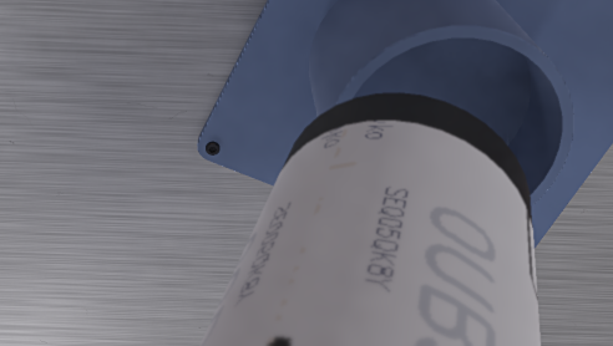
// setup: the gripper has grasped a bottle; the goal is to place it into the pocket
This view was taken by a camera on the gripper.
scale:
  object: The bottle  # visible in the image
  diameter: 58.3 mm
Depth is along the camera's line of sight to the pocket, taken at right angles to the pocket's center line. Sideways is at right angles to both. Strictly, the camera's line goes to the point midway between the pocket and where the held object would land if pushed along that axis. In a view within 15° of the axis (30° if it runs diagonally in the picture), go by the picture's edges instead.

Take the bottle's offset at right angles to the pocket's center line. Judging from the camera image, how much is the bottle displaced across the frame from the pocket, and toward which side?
17 mm toward the left
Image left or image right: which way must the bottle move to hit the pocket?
Image right
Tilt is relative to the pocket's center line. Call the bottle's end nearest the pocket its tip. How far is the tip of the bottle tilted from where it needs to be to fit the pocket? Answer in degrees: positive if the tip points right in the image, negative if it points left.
+16°
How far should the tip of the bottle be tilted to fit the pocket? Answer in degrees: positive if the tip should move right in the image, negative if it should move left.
-16°
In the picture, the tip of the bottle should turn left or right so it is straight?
left
